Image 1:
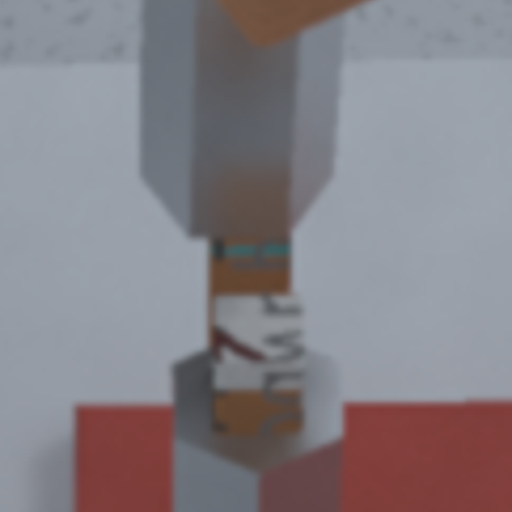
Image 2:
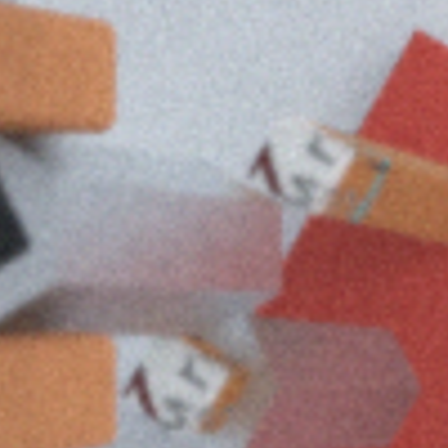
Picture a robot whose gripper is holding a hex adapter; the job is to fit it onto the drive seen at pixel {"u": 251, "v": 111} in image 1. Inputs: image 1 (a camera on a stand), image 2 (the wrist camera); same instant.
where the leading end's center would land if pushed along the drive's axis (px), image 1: (235, 203)
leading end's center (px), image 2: (213, 249)
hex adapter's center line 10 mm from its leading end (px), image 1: (240, 82)
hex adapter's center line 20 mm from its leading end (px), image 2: (110, 240)
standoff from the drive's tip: 2.7 mm
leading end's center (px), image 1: (236, 178)
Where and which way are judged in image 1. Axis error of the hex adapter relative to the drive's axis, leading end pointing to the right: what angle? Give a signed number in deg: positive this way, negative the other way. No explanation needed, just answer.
-1
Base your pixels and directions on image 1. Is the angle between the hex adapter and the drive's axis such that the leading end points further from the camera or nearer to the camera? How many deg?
further, 1°
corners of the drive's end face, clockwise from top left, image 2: (282, 110), (343, 147), (305, 213), (245, 175)
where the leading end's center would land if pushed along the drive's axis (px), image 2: (225, 251)
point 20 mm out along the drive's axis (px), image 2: (200, 135)
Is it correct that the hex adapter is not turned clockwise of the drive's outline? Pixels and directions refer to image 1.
No
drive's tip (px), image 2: (294, 161)
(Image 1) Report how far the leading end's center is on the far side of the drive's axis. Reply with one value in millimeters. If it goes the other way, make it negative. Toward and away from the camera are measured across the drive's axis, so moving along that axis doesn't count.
-9.5
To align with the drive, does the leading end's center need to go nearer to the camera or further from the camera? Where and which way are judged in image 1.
further
